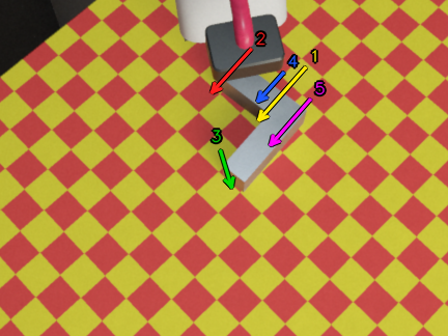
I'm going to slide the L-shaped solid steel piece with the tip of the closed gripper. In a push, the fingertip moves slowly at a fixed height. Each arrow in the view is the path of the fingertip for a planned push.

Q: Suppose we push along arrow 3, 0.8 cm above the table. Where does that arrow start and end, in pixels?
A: From (220, 150) to (231, 186)

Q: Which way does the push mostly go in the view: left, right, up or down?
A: down

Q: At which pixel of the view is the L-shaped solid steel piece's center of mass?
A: (258, 121)

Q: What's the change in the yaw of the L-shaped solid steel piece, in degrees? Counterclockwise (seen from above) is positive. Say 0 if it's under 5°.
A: 14
